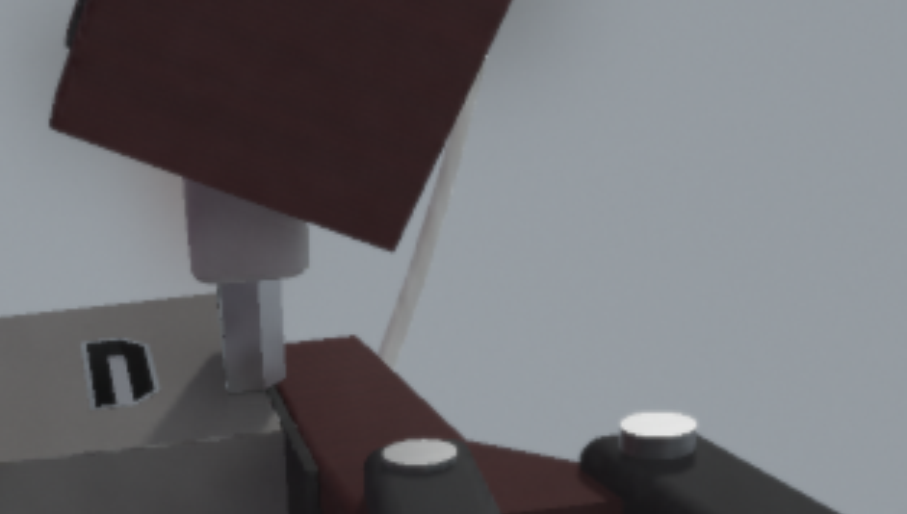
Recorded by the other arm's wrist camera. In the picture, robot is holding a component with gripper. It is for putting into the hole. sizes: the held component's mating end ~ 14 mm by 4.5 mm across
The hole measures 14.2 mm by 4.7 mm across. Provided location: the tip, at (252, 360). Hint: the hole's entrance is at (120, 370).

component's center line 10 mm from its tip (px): (244, 236)
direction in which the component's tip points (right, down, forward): [0.08, 0.88, 0.46]
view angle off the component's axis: 69°
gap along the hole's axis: 0.9 mm
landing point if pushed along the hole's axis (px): (252, 371)

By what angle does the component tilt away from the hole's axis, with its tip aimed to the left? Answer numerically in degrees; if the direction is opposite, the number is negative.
0

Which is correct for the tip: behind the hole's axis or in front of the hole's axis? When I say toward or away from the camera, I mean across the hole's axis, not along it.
in front

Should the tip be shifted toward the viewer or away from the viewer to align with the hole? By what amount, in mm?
away, 2.5 mm

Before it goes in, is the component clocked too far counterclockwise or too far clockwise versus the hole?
clockwise

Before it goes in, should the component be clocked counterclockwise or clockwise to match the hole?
counterclockwise

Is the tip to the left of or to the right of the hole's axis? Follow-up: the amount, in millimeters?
right, 10.5 mm
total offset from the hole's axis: 10.8 mm
